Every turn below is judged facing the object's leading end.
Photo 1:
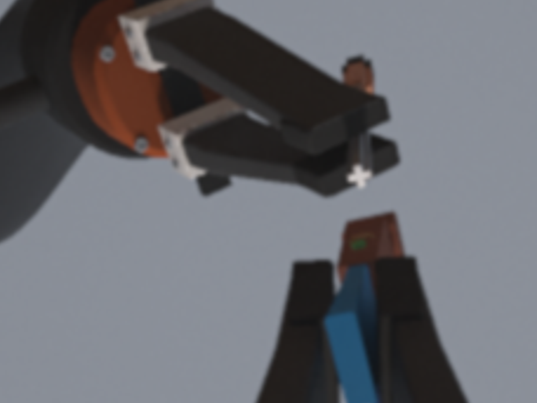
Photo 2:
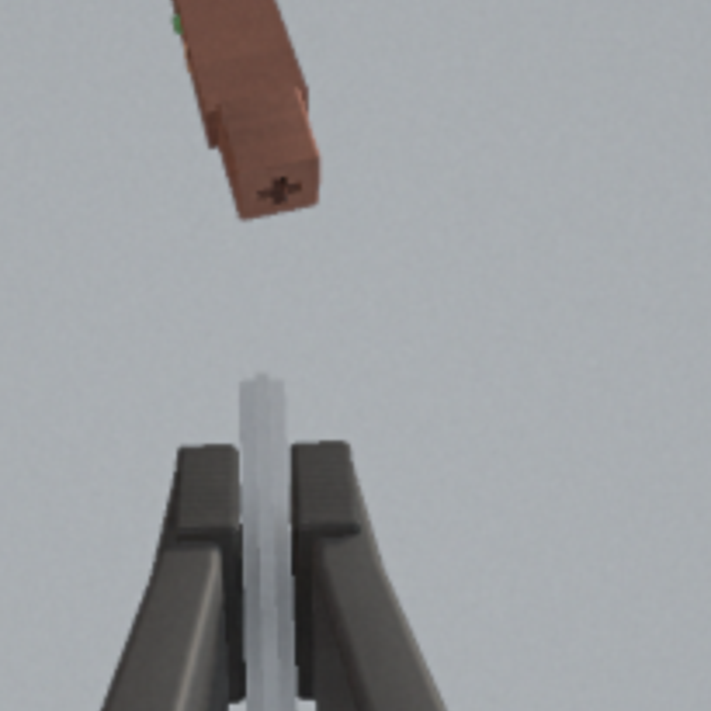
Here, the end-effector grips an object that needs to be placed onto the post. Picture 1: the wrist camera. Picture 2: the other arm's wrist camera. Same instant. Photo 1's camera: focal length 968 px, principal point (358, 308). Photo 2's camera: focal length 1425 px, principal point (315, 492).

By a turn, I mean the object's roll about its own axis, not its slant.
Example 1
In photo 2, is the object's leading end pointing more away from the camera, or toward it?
Toward
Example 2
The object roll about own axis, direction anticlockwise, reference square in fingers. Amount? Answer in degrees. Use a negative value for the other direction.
-11.0
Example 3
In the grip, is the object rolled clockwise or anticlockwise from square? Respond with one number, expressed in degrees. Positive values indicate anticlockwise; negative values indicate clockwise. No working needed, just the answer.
-11.0
